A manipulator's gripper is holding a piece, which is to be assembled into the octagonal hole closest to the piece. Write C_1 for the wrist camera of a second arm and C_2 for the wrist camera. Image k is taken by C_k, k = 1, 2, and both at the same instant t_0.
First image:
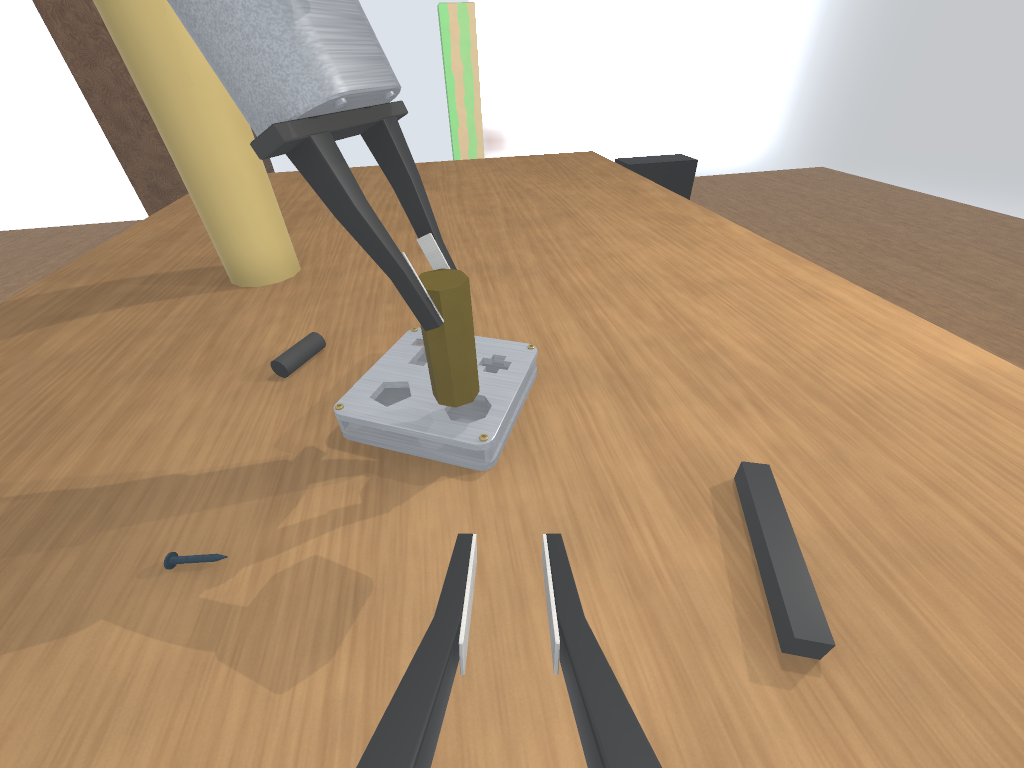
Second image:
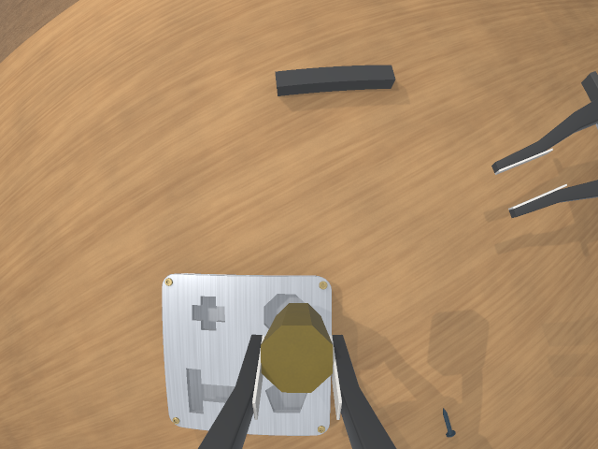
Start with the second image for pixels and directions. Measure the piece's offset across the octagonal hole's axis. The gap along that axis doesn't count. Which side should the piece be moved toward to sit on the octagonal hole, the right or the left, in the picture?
left
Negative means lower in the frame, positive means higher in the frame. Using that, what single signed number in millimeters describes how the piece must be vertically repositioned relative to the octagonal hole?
+3 mm
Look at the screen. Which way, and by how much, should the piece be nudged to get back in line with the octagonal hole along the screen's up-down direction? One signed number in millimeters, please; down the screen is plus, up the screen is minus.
-3 mm
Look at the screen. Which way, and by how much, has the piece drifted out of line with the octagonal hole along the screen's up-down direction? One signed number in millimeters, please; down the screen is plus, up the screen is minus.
+3 mm
